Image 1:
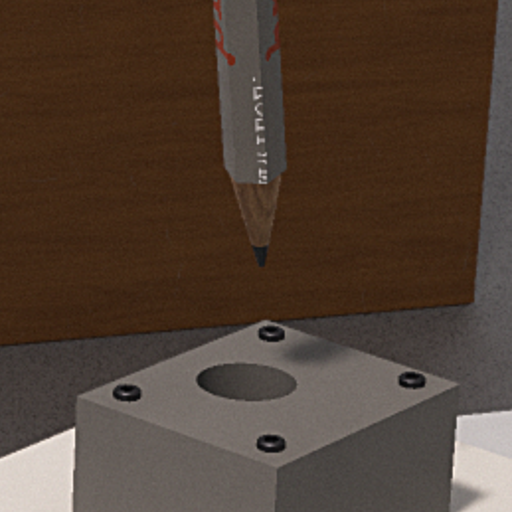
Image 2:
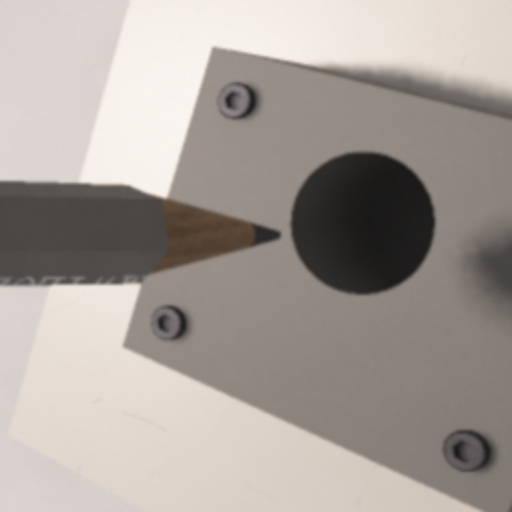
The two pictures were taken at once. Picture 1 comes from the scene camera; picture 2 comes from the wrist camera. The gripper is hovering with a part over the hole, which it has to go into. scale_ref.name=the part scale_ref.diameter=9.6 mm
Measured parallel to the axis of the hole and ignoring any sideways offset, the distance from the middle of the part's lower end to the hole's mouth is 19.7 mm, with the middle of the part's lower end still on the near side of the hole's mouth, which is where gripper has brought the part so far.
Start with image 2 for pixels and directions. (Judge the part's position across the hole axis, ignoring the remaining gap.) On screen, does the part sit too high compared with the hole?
No

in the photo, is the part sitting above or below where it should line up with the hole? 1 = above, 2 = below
2

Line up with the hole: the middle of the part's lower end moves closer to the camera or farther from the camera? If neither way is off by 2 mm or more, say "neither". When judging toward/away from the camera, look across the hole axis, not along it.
neither

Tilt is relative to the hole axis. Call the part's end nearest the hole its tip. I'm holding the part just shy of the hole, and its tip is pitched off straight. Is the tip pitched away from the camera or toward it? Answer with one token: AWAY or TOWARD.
TOWARD

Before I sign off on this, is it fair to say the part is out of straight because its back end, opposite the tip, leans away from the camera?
Yes
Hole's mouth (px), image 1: [246, 381]
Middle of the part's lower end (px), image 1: [261, 265]
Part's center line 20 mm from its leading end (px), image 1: [254, 159]
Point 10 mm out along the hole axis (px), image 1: [250, 322]
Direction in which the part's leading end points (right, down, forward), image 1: [0.03, 0.83, 0.56]
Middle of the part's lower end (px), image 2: [277, 235]
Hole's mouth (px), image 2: [360, 223]
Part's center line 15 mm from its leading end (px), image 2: [162, 234]
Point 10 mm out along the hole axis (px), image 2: [319, 222]
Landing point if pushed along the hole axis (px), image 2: [361, 234]
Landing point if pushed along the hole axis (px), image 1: [254, 382]

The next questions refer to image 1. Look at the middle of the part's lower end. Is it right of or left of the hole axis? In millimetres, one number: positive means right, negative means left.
1.2

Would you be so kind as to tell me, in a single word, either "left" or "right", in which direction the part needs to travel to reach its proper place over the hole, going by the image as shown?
left
